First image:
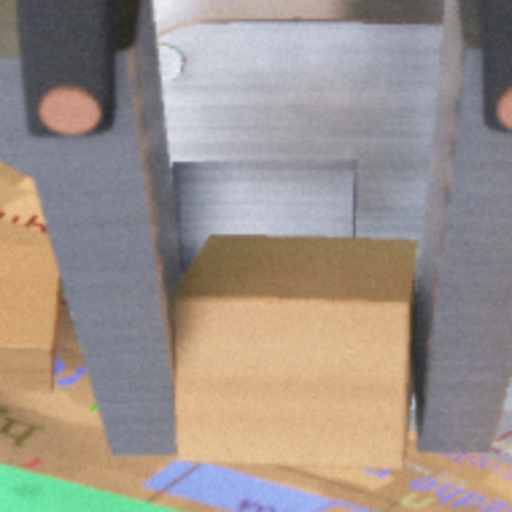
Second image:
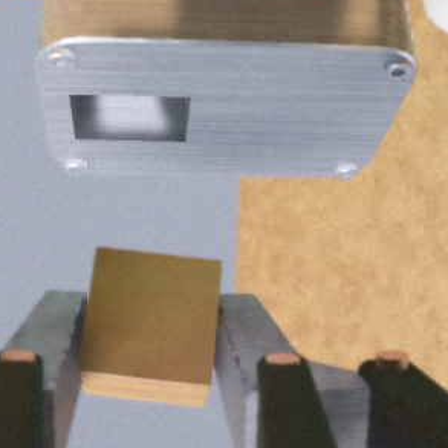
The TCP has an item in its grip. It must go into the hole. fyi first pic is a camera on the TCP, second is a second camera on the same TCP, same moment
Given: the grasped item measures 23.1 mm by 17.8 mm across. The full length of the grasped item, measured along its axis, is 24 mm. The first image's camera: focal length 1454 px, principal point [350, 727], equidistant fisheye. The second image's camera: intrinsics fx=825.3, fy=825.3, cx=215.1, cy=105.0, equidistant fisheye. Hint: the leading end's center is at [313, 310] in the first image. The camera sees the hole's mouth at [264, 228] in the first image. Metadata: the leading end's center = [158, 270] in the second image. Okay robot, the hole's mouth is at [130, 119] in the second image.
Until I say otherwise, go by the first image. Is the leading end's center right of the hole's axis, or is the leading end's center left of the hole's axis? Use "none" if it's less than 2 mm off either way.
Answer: Right

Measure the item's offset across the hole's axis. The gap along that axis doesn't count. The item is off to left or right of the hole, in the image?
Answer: Right

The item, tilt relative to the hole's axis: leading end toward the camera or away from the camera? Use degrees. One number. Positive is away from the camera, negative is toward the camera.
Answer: 2

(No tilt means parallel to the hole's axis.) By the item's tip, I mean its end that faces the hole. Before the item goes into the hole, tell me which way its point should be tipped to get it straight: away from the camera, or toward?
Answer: Toward

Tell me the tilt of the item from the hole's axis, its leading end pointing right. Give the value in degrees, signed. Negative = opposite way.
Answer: 6

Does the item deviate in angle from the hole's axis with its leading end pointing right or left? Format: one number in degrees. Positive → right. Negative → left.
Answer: 6
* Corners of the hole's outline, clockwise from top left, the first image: [171, 161], [357, 160], [354, 294], [175, 295]
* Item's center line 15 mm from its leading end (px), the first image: [299, 354]
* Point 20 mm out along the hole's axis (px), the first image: [260, 274]
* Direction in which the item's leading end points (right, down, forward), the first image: [0.08, -0.56, 0.82]
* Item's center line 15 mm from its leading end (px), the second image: [149, 344]
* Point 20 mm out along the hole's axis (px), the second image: [127, 207]
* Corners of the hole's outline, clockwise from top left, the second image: [68, 94], [190, 97], [186, 142], [75, 139]
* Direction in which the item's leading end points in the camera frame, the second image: [0.08, -0.84, 0.54]
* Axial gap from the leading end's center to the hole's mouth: 33.0 mm
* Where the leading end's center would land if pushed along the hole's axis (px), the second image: [160, 120]
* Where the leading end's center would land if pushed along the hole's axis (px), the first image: [311, 227]
